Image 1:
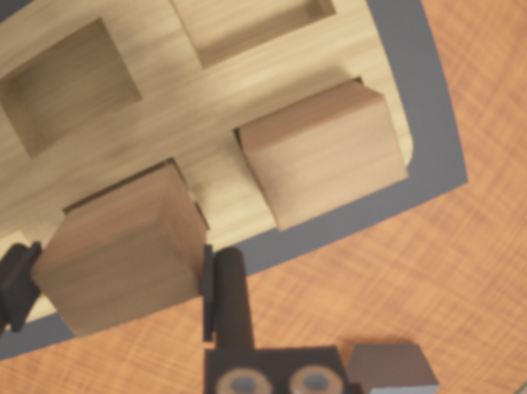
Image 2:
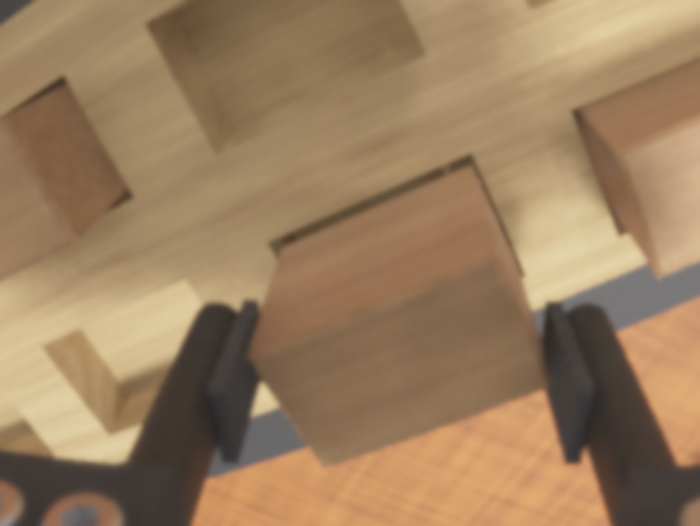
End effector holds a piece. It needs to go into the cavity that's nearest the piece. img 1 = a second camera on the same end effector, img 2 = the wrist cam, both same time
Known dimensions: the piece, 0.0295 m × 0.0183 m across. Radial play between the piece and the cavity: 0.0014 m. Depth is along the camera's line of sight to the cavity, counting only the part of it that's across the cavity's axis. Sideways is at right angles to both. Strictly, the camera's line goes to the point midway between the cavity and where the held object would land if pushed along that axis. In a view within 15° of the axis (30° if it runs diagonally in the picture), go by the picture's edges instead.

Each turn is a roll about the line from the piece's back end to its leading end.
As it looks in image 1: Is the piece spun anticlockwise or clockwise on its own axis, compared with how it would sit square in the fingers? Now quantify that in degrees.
25° anticlockwise
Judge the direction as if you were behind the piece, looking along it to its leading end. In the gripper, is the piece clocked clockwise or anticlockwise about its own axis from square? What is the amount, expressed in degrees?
25° anticlockwise
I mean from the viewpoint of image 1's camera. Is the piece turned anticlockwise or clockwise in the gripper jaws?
Anticlockwise
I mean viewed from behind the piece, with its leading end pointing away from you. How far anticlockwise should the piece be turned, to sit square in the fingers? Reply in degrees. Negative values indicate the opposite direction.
-25
